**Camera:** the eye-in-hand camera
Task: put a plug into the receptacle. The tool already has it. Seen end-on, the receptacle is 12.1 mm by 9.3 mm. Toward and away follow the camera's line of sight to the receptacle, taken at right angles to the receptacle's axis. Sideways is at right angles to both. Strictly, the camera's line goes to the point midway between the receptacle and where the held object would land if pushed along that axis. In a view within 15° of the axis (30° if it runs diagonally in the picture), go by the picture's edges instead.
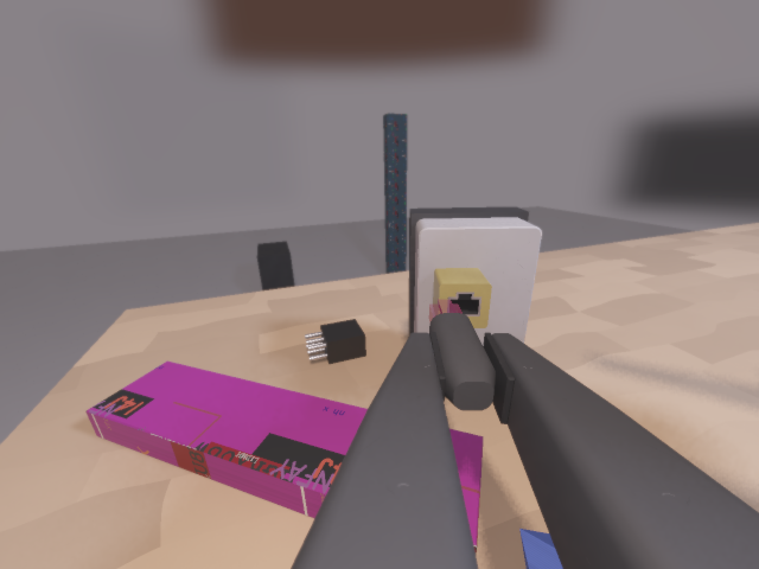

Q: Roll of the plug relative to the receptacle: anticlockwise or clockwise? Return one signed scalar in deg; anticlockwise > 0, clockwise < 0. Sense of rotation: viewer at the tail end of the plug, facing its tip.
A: 0
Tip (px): (443, 311)
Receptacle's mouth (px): (464, 306)
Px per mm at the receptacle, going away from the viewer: 2.1
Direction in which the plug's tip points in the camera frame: [0.03, -0.37, 0.93]
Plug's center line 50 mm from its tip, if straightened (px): (468, 394)
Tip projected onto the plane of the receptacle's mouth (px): (441, 306)
